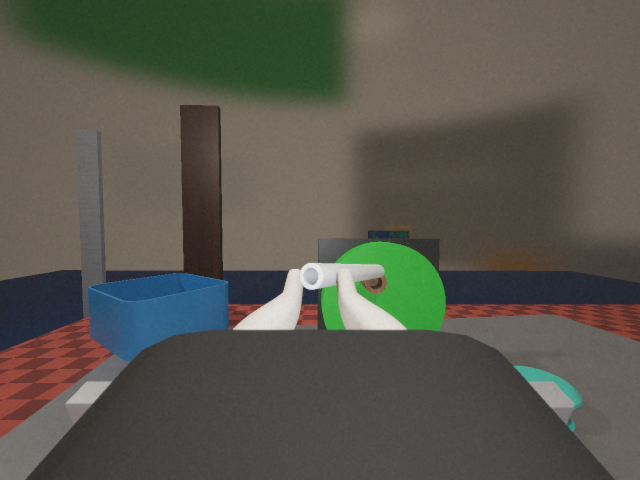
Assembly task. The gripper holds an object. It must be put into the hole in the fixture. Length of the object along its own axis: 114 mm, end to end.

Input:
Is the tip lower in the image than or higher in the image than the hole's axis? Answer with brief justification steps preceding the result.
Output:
Tip at (377, 271), hole at (376, 283)
Gap along the axis ≈ 3.4 mm
Pushed straight in, it lands at (376, 270)
Its miss has a component of 12.5 px up in the image
Scale that way ≈ 1.28 px/mm
Offset = 12.5 / 1.28 = 9.8 mm
So: Higher
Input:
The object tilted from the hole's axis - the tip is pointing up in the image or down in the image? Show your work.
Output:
Tip at (377, 271)
50 mm back along its center line: (359, 272)
If it were straight, that would be at (401, 285)
The difference has a component of 11.4 px up in the image
At about 1.7 px/mm, that's 11.4 / 1.7 = 6.7 mm
Its tail end leans asin(6.7 / 50) = 8° that way, so its tip points down in the image
So: Down
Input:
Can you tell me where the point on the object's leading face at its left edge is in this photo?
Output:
(371, 271)
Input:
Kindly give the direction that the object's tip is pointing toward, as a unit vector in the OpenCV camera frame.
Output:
[0.42, 0.09, 0.91]
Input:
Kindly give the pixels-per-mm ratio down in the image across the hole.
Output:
1.3
